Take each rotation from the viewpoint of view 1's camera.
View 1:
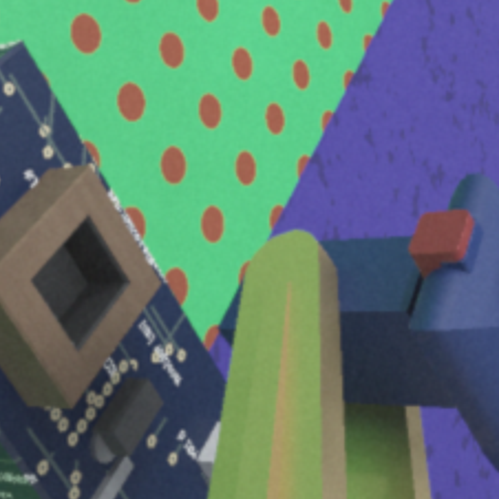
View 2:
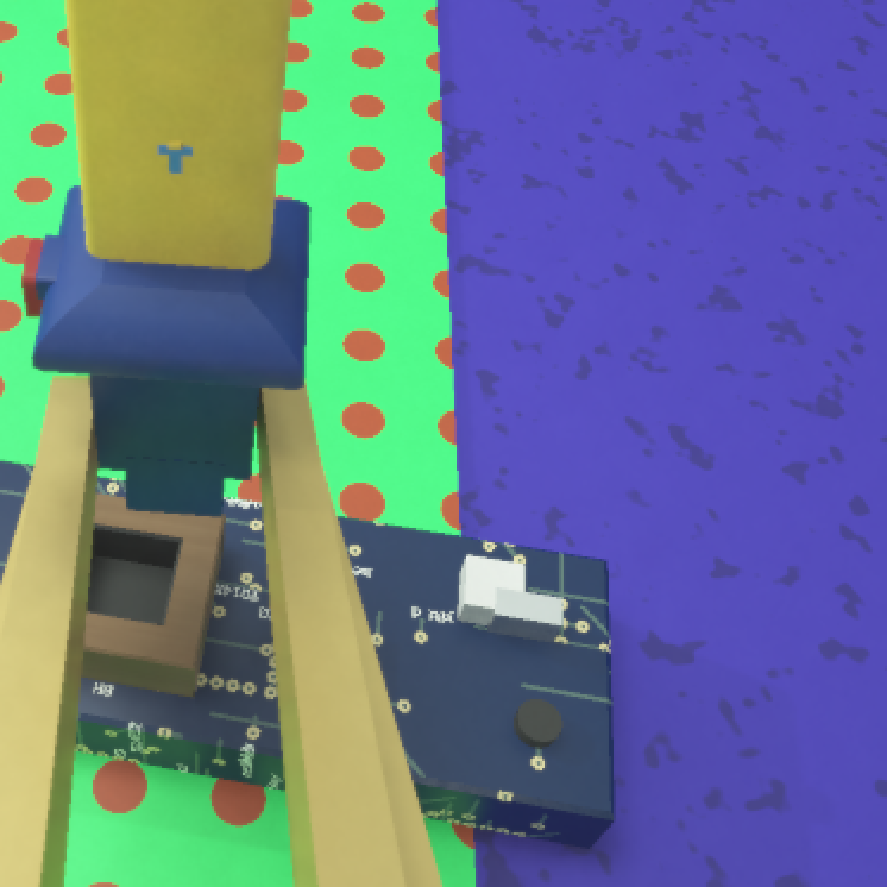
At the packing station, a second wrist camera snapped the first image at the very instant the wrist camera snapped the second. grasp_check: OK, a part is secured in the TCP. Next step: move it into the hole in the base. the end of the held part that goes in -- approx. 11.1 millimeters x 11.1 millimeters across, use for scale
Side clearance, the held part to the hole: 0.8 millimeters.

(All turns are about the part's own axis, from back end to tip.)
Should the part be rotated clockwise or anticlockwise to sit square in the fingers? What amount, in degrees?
anticlockwise, 5°

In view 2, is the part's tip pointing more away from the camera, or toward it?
away
